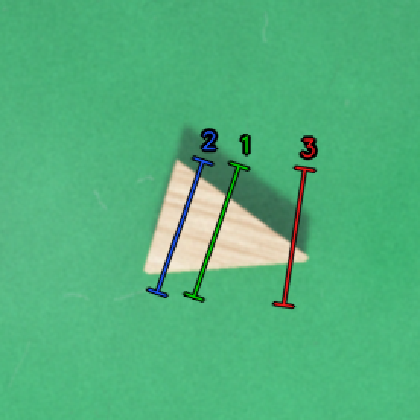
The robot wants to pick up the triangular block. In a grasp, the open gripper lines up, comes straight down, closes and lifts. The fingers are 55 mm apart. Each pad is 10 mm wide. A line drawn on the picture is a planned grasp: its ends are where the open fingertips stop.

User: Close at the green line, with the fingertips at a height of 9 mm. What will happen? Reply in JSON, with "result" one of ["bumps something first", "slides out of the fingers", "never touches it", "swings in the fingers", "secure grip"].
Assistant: {"result": "secure grip"}
